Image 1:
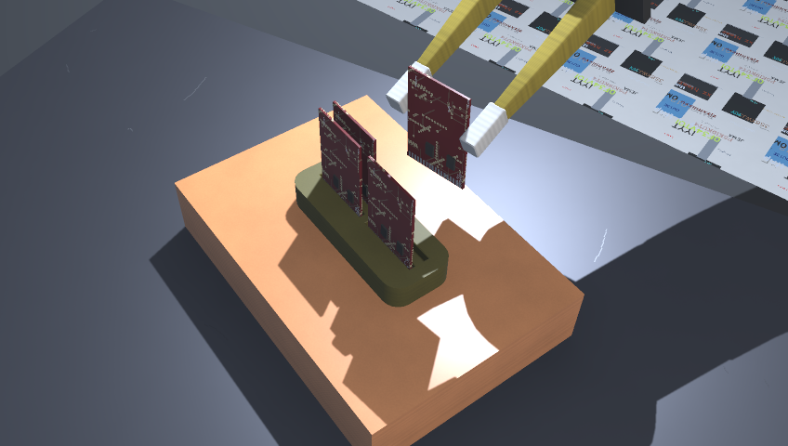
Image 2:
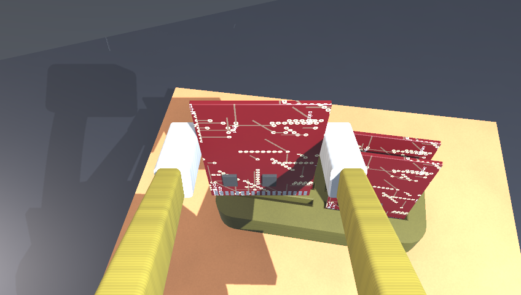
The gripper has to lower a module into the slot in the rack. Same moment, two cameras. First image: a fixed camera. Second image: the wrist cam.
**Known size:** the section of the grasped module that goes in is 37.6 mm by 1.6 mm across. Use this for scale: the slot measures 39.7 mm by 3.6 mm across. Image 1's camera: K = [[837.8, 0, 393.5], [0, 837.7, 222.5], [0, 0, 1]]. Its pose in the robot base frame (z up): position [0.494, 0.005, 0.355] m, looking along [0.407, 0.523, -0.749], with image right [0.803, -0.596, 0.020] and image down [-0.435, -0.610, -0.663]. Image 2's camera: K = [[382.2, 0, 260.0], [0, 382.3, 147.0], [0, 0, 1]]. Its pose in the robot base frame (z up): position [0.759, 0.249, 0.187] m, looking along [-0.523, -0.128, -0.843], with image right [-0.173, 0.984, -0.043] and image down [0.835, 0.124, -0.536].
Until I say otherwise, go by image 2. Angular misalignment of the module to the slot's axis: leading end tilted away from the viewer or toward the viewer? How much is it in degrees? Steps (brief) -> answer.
If it were straight, the module would be seen about 26° from end-on
It's seen about 25° from end-on
Its back end leans 26 - 25 = 1° toward the viewer, so its leading end points away from the viewer
Answer: away, 1°
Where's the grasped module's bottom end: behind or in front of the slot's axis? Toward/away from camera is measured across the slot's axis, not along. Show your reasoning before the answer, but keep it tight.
Image 2: leading end at [260, 193], slot at [273, 197]
Image 1: leading end at [435, 171], slot at [403, 236]
Let g be the gap along the axis, d the offset away from image 2's camera, and s the offset to the right in image 2
s ≈ -5.4 mm
In image 2 it looks 1.5 mm out along the axis: 0.42 g + 0.91 d + 0.03 s = 1.5
In image 1 it looks 33.7 mm out along the axis: 0.65 g - 0.59 d + 0.47 s = 33.7
Solving: g = 40.5 mm, d = -16.8 mm
Answer: in front
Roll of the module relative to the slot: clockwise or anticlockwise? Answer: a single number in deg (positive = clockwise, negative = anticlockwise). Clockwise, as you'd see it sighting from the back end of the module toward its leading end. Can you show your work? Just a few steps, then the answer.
Across its leading end, its midline runs from [212, 193] to [308, 193]
Matched to the slot, that would run from [213, 186] to [308, 201]
So it's rolled about 10° anticlockwise
Answer: -10
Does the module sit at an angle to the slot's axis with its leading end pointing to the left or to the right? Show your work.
Leading end at [260, 193]
50 mm back along its center line: [260, 116]
If it were straight, that would be at [252, 115]
The difference has a component of 7.6 px to the right
At about 3.59 px/mm, that's 7.6 / 3.59 = 2.1 mm
Its back end leans asin(2.1 / 50) = 2° that way, so its leading end points to the left
Answer: left
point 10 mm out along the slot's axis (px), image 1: [403, 223]
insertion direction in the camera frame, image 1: [-0.02, 0.66, 0.75]
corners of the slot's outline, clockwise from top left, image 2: [235, 188], [313, 199], [312, 206], [233, 194]
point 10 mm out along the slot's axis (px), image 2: [272, 188]
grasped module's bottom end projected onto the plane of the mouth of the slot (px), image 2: [264, 230]
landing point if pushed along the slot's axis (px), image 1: [431, 223]
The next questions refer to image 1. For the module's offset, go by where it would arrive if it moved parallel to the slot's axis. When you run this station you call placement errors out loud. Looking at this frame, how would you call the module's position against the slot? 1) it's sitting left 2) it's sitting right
2
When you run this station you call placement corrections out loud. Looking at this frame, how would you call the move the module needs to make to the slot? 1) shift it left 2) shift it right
1
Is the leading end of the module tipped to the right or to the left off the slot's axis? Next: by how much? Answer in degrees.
right, 2°
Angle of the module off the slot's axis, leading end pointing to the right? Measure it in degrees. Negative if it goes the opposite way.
+2
